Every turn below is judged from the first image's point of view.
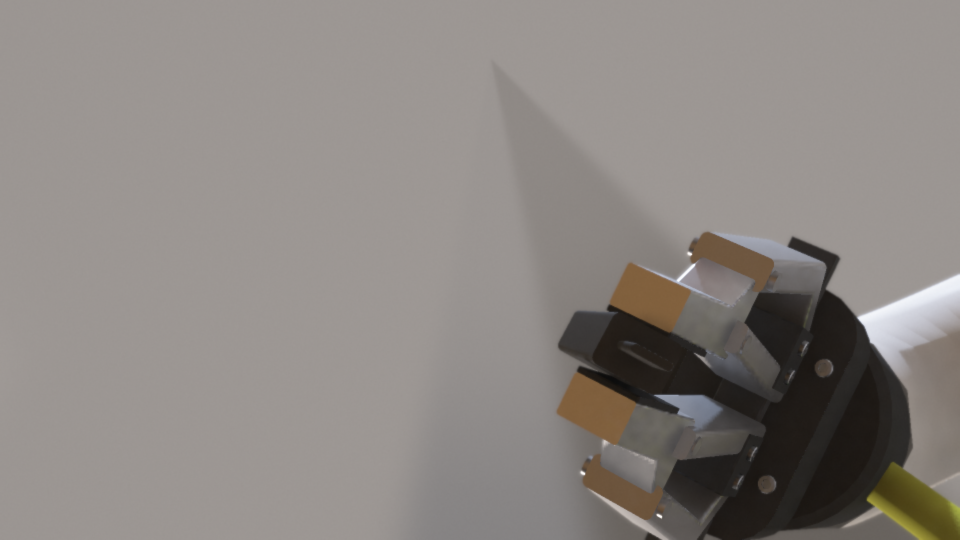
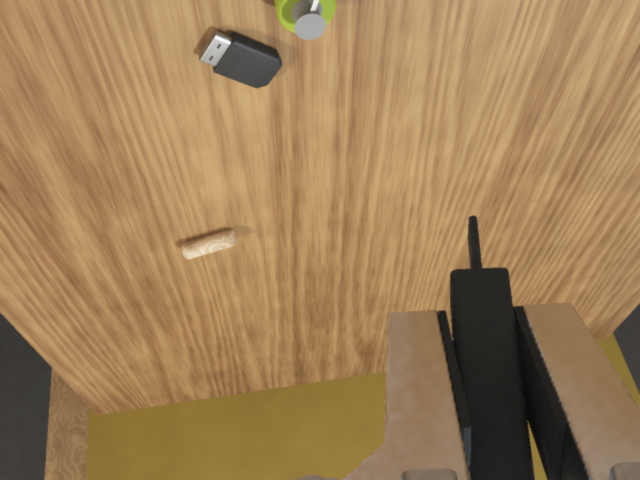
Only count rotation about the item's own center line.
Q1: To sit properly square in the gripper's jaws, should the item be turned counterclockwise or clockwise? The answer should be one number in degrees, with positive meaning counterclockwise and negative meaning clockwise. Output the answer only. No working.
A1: 3
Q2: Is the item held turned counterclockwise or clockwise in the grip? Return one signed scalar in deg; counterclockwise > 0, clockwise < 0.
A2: -3
